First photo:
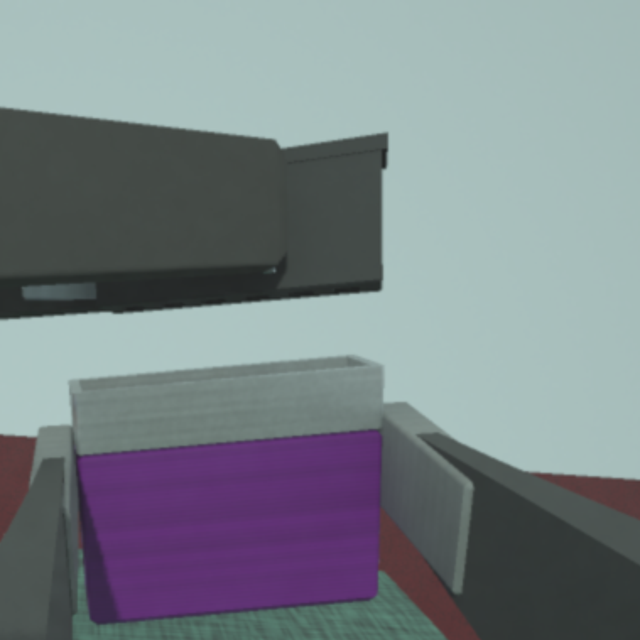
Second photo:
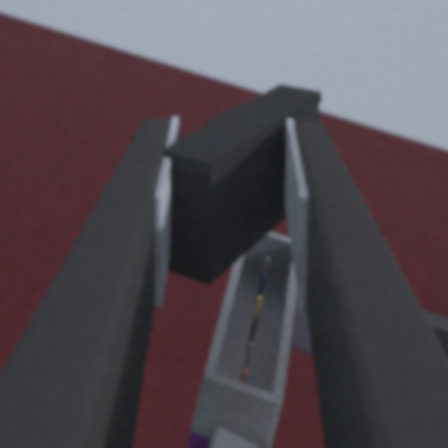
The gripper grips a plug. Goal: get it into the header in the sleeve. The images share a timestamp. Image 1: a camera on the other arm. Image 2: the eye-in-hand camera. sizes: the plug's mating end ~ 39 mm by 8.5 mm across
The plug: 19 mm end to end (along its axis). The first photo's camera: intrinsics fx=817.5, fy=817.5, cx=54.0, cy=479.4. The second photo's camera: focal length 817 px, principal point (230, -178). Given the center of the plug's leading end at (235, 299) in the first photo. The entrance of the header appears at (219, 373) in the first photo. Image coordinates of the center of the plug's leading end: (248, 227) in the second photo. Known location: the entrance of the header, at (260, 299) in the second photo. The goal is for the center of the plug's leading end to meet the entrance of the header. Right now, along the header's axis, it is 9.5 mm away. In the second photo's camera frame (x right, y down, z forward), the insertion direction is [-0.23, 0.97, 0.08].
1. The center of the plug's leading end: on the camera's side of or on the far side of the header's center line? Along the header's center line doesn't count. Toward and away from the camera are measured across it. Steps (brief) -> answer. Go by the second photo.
The second photo: leading end at (248, 227), header at (260, 299)
The first photo: leading end at (235, 299), header at (219, 373)
Let g be the gap along the axis, d the offset away from the second photo's camera, and s the offset to the right in the second photo
s ≈ -4.9 mm
In the second photo it looks 9.8 mm out along the axis: 0.84 g + 0.55 d + 0.01 s = 9.8
In the first photo it looks 2.5 mm across the axis (right is positive): 0.98 d + 0.2 s = 2.5
Solving: g = 9.4 mm, d = 3.6 mm
Final answer: Far side
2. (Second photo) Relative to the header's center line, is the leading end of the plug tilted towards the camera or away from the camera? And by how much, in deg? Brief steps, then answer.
Leading end at (248, 227)
10 mm back along its center line: (249, 168)
If it were straight, that would be at (262, 172)
The difference has a component of 1.6 px away from the camera
At about 2.77 px/mm, that's 1.6 / 2.77 = 0.6 mm
Its back end leans asin(0.6 / 10) = 3° that way, so its leading end points towards the camera
Final answer: 3° towards
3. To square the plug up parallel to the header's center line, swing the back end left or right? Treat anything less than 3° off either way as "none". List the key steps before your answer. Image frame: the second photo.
Leading end at (248, 227)
10 mm back along its center line: (249, 168)
If it were straight, that would be at (262, 172)
The difference has a component of 13.7 px left
At about 5.85 px/mm, that's 13.7 / 5.85 = 2.3 mm
Its back end leans asin(2.3 / 10) = 13° that way, so its leading end points right
Final answer: Right
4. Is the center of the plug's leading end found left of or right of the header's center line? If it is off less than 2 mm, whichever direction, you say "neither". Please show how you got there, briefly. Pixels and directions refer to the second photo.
Leading end at (248, 227), header at (260, 299)
Gap along the axis ≈ 9.5 mm
Pushed straight in, it lands at (236, 278)
Its miss has a component of 28.9 px left
Scale that way ≈ 5.93 px/mm
Offset = 28.9 / 5.93 = 4.9 mm
Final answer: Left
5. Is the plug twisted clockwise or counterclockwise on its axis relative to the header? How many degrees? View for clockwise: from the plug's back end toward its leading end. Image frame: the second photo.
22° clockwise
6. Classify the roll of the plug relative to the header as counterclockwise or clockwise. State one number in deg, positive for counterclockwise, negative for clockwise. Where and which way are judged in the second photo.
-22
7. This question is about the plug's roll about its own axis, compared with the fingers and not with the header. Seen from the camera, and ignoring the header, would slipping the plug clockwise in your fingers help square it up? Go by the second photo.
No
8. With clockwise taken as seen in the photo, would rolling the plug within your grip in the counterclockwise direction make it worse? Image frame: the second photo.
No
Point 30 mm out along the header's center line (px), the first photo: (213, 144)
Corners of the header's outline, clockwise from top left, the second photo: (250, 229), (294, 244), (273, 393), (215, 373)
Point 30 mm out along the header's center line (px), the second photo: (302, 132)
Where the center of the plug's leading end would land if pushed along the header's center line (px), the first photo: (236, 365)
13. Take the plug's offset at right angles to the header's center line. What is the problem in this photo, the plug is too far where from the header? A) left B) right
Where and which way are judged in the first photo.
B
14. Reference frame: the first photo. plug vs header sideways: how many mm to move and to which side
2.4 mm, left
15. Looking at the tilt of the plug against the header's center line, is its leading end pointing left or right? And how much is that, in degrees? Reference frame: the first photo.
0°
